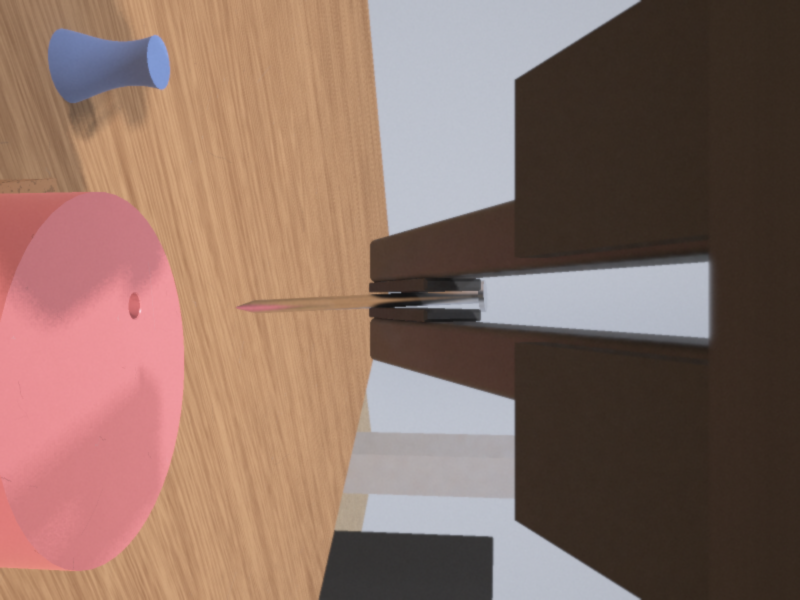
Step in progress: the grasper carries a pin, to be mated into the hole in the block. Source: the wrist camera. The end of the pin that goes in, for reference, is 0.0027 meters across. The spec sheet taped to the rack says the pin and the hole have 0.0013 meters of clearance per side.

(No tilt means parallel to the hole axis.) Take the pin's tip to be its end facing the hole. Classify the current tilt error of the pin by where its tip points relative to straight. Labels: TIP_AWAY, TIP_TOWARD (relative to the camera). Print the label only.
TIP_AWAY
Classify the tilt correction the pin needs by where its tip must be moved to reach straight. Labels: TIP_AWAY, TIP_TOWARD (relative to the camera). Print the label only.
TIP_TOWARD
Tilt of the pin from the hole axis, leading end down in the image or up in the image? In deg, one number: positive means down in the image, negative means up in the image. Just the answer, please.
3
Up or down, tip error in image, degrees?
Down 3°
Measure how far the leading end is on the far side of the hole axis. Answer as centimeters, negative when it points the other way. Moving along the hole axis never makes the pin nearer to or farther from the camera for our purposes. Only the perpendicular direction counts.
-0.29
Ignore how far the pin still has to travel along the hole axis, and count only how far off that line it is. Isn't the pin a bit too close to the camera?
Yes
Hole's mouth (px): (135, 306)
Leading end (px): (236, 307)
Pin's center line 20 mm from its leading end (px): (332, 303)
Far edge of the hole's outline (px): (141, 306)
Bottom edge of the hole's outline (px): (135, 318)
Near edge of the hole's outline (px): (129, 305)
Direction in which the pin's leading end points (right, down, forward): [-0.97, 0.05, 0.22]
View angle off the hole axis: 64°
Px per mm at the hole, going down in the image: 4.8
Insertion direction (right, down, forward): [-0.99, 0.00, 0.13]
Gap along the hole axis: 2.28 cm
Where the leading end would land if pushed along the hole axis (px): (128, 307)
